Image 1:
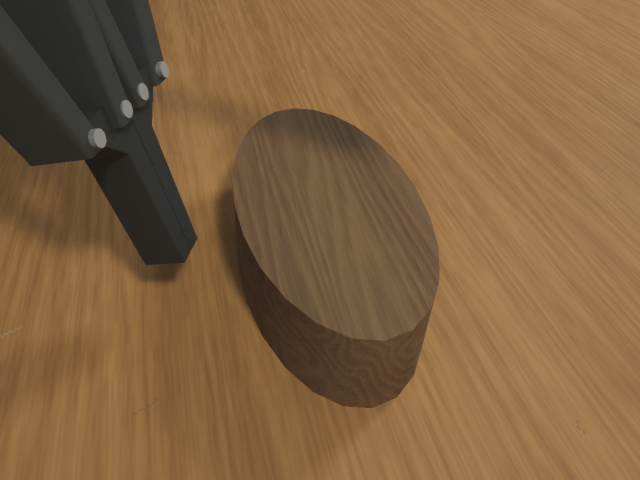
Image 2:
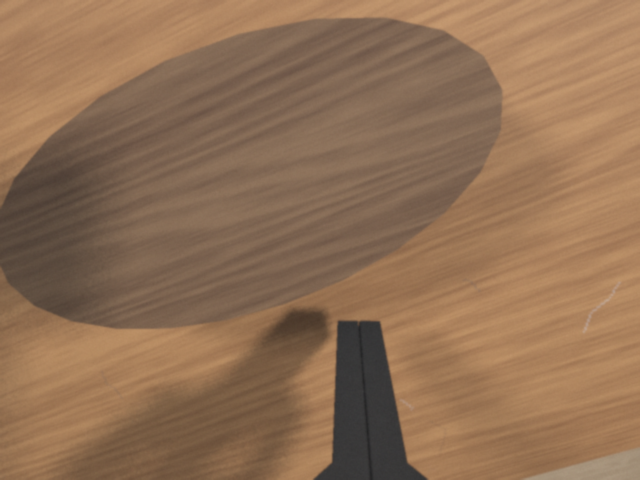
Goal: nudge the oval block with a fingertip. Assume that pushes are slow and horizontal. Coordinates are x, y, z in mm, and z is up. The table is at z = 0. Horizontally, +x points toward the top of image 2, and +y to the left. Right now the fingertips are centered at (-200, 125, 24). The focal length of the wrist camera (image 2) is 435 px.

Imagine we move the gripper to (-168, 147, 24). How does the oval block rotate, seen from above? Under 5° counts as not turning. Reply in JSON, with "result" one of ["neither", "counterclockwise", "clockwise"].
{"result": "neither"}
